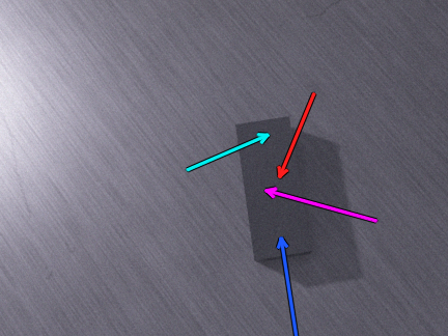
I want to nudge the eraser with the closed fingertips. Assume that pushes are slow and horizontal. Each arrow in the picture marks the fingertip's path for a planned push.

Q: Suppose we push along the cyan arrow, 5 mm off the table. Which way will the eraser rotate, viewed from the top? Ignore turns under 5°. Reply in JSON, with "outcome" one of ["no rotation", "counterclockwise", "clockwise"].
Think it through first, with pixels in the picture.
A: The push goes from (187, 169) to (267, 135).
In the picture, it goes mostly right.
The center of mass is at (273, 189).
The push's line passes above the center of mass.
Pushing right, above the center of mass, turns it clockwise.
Answer: {"outcome": "clockwise"}
